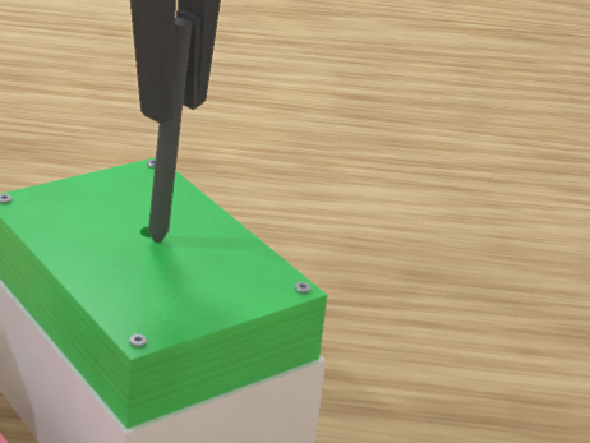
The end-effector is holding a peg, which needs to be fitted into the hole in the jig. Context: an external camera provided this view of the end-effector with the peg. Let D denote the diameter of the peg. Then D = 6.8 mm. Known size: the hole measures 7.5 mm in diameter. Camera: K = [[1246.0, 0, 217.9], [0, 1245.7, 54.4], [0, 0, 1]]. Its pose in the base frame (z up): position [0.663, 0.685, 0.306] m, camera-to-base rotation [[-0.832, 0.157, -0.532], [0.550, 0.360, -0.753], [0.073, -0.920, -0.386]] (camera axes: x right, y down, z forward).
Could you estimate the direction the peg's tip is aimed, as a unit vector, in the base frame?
[0.05, 0.01, -1.00]
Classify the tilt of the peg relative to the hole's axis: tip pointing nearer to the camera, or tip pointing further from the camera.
nearer
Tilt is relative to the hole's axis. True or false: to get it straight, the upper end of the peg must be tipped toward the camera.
True
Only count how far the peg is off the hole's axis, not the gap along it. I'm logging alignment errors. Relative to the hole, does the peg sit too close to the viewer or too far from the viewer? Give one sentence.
It sits too close to the viewer.
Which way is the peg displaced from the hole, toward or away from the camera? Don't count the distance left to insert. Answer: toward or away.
toward
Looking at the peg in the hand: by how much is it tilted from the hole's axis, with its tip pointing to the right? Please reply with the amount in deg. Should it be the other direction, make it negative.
-2.2
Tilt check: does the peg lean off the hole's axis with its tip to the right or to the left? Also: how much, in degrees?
2.2 degrees left
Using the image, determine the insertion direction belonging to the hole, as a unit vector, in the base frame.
[0.00, 0.00, -1.00]
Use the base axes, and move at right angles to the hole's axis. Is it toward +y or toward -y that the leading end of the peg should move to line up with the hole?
-y
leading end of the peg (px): x=157, y=240
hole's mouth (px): x=151, y=232
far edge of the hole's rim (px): x=151, y=226
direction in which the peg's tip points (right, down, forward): [-0.11, 0.93, 0.35]
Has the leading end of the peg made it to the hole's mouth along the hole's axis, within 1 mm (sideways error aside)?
yes
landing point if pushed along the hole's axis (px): x=157, y=241
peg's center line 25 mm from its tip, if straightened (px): x=161, y=172
